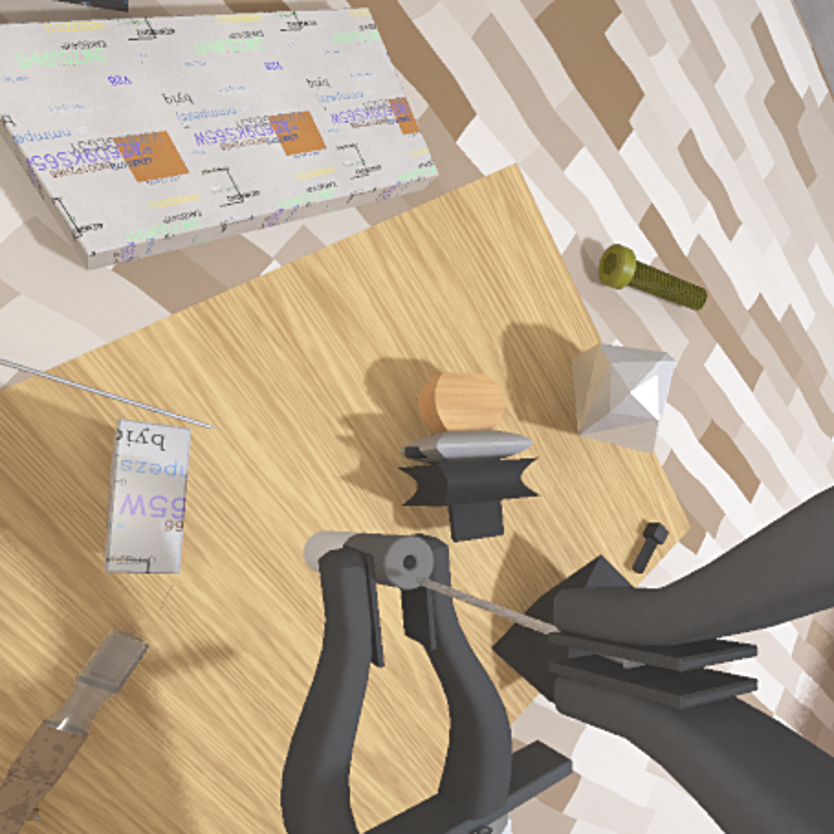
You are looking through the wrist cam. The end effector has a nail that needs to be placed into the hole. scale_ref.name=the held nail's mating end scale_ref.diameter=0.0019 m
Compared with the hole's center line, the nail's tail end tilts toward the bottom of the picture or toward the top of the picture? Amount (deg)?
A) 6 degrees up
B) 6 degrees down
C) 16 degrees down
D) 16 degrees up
B

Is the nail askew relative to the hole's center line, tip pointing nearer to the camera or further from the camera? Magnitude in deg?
further, 2 degrees

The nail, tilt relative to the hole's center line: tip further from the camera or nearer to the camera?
further
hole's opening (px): (410, 562)
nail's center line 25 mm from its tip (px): (469, 599)
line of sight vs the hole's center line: 29 degrees
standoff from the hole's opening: 3.2 mm
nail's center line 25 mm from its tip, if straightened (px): (475, 588)
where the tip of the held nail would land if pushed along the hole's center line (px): (409, 578)
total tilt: 6 degrees
